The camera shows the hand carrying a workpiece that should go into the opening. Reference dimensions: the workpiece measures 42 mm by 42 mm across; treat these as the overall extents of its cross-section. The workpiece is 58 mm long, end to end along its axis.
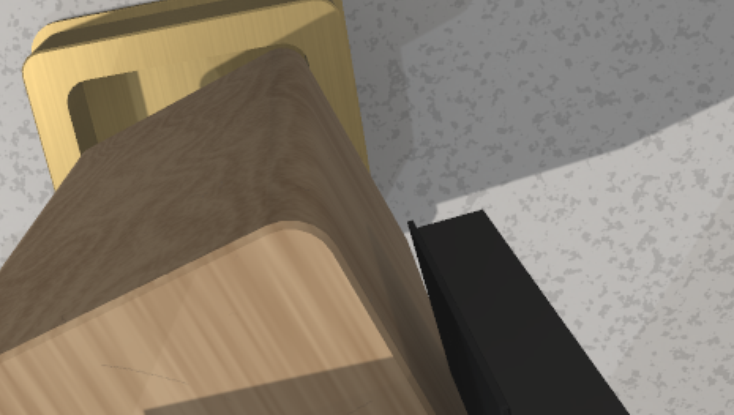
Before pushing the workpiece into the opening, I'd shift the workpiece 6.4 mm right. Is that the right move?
Not yet. That move goes the wrong way. Tilt the workpiece's back end 3.0° right and 2.2° away from the camera, pivoting on its leading end. Turn it 18.7° clockwise, as seen from its back end. Shift the workpiece 6.4 mm left. Then push it straight in.

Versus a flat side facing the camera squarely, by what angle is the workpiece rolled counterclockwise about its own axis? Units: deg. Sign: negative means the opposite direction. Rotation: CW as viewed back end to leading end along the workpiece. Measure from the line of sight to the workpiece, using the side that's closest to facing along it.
+35.0

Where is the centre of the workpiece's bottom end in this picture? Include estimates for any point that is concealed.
(242, 207)

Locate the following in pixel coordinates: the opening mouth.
(206, 174)

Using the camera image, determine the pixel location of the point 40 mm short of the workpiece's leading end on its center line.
(225, 371)

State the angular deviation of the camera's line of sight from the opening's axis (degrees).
25.8°

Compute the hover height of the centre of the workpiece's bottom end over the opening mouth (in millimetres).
10.6 mm

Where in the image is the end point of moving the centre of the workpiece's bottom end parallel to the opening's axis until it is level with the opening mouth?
(241, 178)

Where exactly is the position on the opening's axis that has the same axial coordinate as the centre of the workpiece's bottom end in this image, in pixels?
(203, 203)
